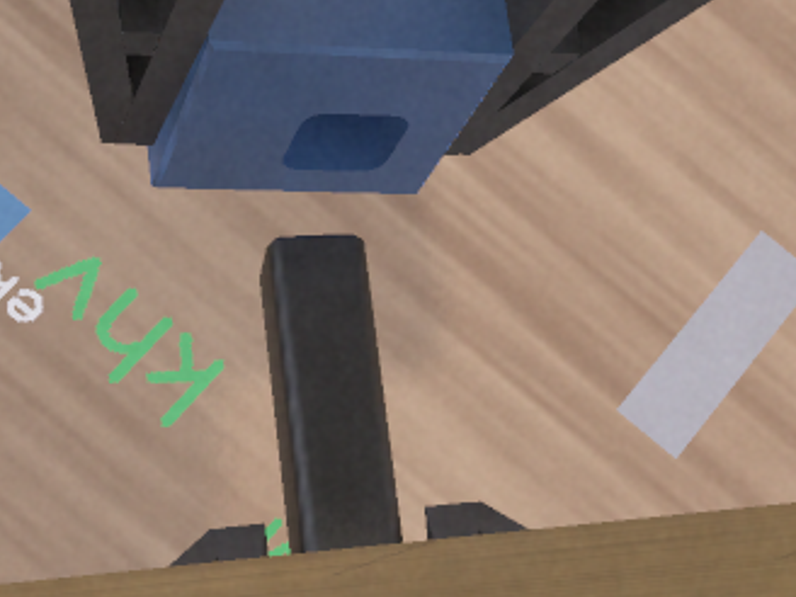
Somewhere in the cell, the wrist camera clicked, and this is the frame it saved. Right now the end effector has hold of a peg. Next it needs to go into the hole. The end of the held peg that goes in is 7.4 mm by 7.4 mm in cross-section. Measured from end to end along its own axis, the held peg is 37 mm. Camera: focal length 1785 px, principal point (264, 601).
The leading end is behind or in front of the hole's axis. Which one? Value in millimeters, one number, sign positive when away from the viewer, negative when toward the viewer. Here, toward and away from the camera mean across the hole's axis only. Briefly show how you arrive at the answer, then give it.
Leading end at (310, 254), hole at (344, 143)
Gap along the axis ≈ 7.8 mm
Pushed straight in, it lands at (298, 160)
Its miss has a component of 10.6 px away from the viewer
Scale that way ≈ 6.35 px/mm
Offset = 10.6 / 6.35 = 1.7 mm
=> +1.7
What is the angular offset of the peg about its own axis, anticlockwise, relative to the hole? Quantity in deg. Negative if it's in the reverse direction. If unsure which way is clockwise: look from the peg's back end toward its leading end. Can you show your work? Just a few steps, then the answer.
Across its leading end, its midline runs from (268, 256) to (351, 253)
Matched to the hole, that would run from (269, 253) to (350, 255)
So it's rolled about 8° anticlockwise
=> +8
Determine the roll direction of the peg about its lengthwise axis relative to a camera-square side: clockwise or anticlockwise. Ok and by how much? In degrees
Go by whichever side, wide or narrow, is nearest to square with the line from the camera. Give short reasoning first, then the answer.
Across its leading end, its midline runs from (268, 256) to (351, 253)
Square to the camera, that would run from (268, 260) to (352, 249)
So it's rolled about 11° clockwise
=> clockwise, 11°
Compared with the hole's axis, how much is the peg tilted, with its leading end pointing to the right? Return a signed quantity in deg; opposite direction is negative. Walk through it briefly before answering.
Leading end at (310, 254)
20 mm back along its center line: (340, 506)
If it were straight, that would be at (341, 507)
The difference has a component of 0.4 px to the left
At about 13.83 px/mm, that's 0.4 / 13.83 = 0.0 mm
Its back end leans asin(0.0 / 20) = 0° that way
=> 0
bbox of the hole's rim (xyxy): [276, 112, 415, 172]
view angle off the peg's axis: 64°
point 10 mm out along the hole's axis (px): (360, 265)
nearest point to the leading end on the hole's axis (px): (356, 238)
